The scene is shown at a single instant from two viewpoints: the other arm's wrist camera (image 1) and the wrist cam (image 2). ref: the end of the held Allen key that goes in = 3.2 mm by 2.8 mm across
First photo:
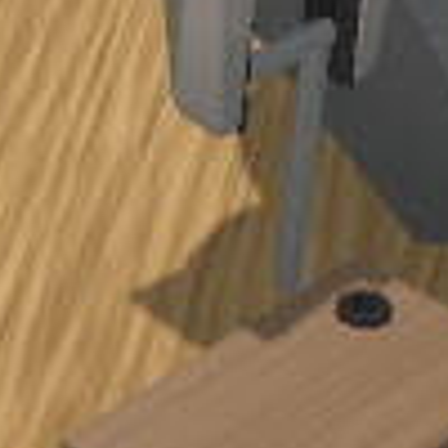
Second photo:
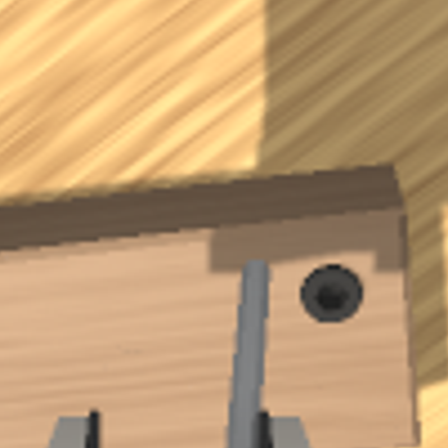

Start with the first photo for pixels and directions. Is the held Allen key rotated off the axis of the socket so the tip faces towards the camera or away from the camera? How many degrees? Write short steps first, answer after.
If it were straight, the held Allen key would be seen about 56° from end-on
It's seen about 48° from end-on
Its rear end leans 56 - 48 = 8° towards the camera, so its tip points away from the camera
Answer: away, 8 degrees
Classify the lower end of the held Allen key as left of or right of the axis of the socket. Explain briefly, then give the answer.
Tip at [285, 288], socket at [364, 304]
Gap along the axis ≈ 3.2 mm
Pushed straight in, it lands at [283, 310]
Its miss has a component of 80.3 px left
Scale that way ≈ 8.11 px/mm
Offset = 80.3 / 8.11 = 9.9 mm
Answer: left
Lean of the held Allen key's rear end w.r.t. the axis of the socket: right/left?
right
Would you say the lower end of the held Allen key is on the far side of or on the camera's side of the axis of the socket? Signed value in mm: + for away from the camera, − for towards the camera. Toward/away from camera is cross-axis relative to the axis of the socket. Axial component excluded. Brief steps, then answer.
The first photo: tip at [285, 288], socket at [364, 304]
The second photo: tip at [256, 269], socket at [332, 297]
Let g be the gap along the axis, d the offset away from the first photo's camera, and s the offset to the right in the first photo
s ≈ -9.9 mm
In the first photo it looks 0.9 mm out along the axis: 0.83 g + 0.56 d + 0.01 s = 0.9
In the second photo it looks -7.8 mm across the axis (right is positive): 0.84 d + 0.54 s = -7.8
Solving: g = 3.2 mm, d = -2.9 mm
Answer: -2.9
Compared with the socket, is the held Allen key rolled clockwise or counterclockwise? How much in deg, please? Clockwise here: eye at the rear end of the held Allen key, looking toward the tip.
Can't tell exactly from this view: probably between 41 degrees clockwise and 1 degree clockwise. A closer look or another angle would help.
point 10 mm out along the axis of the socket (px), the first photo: [372, 235]
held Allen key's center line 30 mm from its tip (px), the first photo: [310, 90]
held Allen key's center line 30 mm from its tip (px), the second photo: [243, 432]
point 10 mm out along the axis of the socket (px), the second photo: [339, 338]
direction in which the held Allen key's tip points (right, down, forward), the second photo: [0.08, -0.58, 0.81]
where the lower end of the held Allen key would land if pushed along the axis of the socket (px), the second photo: [255, 257]
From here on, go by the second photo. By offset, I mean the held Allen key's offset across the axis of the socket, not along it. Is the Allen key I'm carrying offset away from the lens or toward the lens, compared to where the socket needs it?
It's offset toward the lens.
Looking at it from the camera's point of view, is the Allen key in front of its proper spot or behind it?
front
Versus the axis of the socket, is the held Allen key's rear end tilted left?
yes
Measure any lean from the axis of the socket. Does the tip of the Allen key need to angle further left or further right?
Further left
